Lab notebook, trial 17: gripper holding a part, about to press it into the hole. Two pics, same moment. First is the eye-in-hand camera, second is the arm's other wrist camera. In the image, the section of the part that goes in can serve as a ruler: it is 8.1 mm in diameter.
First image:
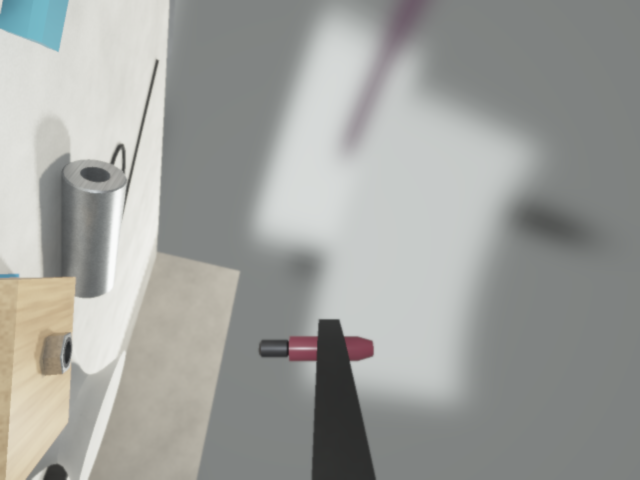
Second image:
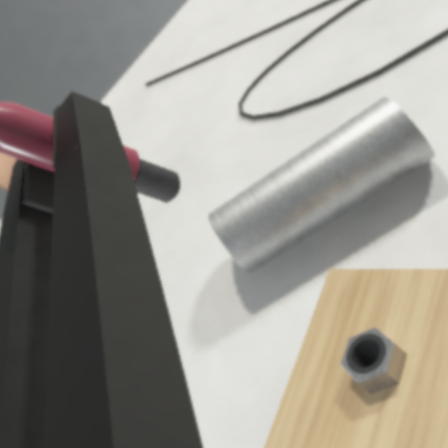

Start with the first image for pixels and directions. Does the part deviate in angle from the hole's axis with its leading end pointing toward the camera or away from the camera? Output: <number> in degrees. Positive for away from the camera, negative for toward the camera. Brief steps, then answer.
If it were straight, the part would be seen about 102° from end-on
It's seen about 82° from end-on
Its tail end leans 102 - 82 = 20° toward the camera, so its leading end points away from the camera
So: 20
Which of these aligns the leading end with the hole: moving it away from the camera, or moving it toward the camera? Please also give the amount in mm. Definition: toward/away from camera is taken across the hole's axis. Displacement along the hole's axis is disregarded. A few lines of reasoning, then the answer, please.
The first image: leading end at [259, 348], hole at [67, 352]
The second image: leading end at [173, 188], hole at [365, 353]
Let g be the gap along the axis, d the offset away from the first image's camera, and s the offset downward in the first image
s ≈ 4.0 mm
In the first image it looks 74.6 mm out along the axis: 0.97 g + 0.23 d = 74.6
In the second image it looks -0.2 mm across the axis (down is positive): -0.96 d - 0.29 s = -0.2
Solving: g = 77.1 mm, d = -1.0 mm
So: Away, 1.0 mm
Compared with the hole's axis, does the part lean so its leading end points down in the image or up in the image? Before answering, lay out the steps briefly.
Leading end at [259, 348]
50 mm back along its center line: [366, 348]
If it were straight, that would be at [356, 341]
The difference has a component of 7.3 px down in the image
At about 2.13 px/mm, that's 7.3 / 2.13 = 3.4 mm
Its tail end leans asin(3.4 / 50) = 4° that way, so its leading end points up in the image
So: Up
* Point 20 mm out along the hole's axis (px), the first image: [123, 348]
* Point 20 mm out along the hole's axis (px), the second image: [317, 312]
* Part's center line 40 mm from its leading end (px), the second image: [28, 135]
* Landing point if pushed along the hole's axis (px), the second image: [375, 361]
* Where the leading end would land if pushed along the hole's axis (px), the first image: [65, 363]
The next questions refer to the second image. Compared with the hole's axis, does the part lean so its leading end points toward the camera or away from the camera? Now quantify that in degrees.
Away, 10 degrees
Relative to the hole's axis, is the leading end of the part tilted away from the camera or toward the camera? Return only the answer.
Away
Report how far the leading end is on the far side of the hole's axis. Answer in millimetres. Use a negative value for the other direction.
-4.2
